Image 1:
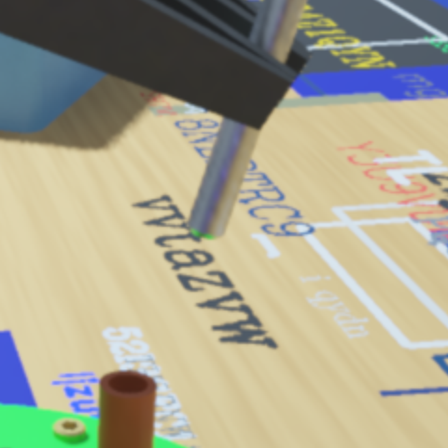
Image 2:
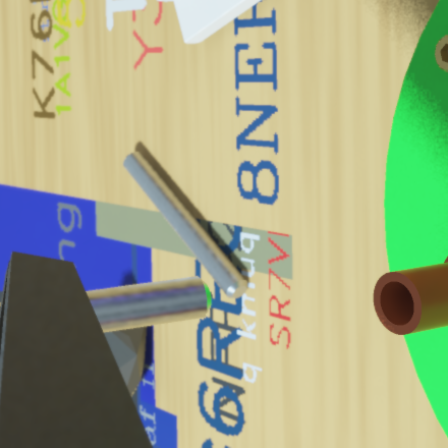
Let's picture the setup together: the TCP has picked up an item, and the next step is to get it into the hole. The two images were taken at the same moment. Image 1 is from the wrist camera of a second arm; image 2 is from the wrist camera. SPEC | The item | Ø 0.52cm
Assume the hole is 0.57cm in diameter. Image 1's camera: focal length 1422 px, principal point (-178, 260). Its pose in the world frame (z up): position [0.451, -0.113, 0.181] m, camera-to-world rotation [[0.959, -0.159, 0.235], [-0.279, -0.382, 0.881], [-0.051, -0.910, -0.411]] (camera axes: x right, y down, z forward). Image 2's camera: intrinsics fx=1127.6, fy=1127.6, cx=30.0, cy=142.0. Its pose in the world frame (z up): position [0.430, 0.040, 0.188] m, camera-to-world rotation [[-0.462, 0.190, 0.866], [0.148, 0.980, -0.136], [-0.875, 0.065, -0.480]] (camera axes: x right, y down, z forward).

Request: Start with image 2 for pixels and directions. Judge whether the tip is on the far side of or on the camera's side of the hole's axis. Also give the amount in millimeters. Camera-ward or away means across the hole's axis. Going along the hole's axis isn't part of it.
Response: far side, 7.6 mm
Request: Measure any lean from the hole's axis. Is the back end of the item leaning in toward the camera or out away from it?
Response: away
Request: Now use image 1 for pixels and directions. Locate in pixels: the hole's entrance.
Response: (127, 383)
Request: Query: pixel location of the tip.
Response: (203, 234)
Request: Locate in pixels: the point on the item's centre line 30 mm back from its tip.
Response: (277, 20)
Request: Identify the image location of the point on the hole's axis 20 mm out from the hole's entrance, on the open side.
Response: (133, 257)
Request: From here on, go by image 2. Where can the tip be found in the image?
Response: (206, 295)
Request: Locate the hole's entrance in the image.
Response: (396, 303)
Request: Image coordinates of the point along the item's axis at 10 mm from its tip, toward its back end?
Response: (130, 306)
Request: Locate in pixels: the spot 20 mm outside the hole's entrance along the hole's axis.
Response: (277, 325)
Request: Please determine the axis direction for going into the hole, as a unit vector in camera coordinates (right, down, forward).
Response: [0.87, -0.07, 0.48]
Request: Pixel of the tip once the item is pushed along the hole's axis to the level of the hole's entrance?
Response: (347, 272)
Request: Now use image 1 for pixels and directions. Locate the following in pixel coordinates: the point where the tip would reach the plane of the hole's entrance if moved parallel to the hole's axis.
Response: (193, 388)
